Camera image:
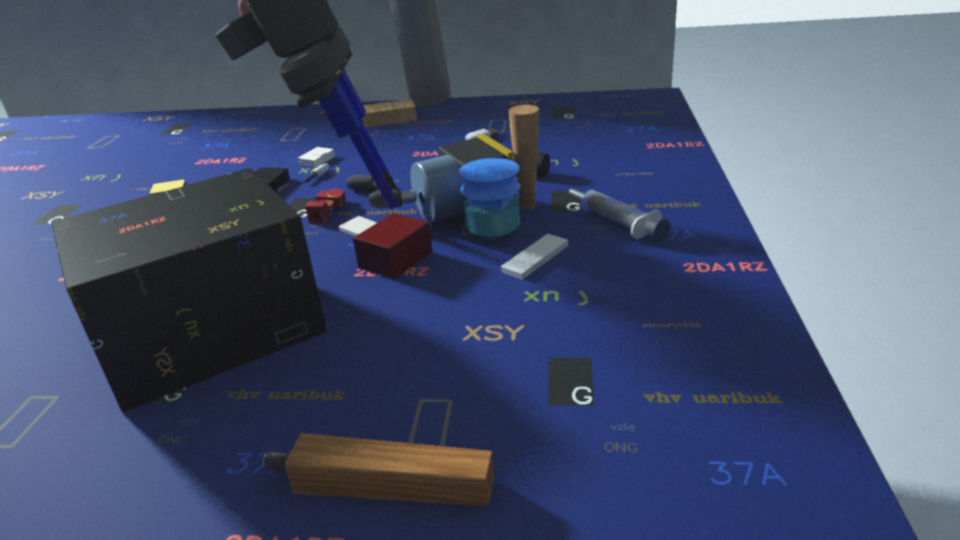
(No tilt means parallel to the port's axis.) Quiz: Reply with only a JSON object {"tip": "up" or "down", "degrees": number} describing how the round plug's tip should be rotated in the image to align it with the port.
{"tip": "up", "degrees": 9.6}

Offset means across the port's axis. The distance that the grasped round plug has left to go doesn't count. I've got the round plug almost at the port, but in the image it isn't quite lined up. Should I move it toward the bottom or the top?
bottom

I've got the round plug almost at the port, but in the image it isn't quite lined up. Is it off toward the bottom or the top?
top

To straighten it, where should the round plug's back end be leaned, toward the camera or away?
It should be leaned toward the camera.
